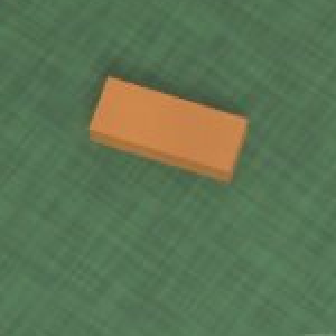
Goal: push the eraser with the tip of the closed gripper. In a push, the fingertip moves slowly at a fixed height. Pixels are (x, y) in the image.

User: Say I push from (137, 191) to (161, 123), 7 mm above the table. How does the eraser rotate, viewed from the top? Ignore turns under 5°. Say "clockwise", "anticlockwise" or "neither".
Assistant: clockwise
